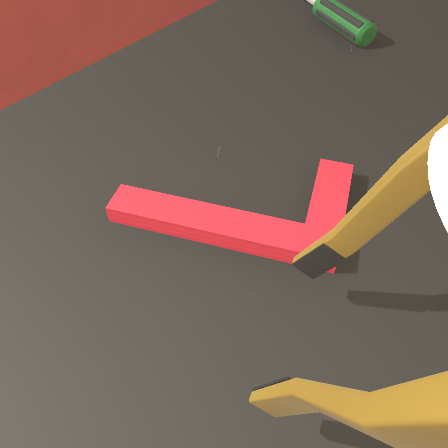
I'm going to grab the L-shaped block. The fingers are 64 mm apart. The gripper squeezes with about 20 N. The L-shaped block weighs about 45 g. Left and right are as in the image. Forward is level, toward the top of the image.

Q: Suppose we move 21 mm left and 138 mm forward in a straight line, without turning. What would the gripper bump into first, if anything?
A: Nothing
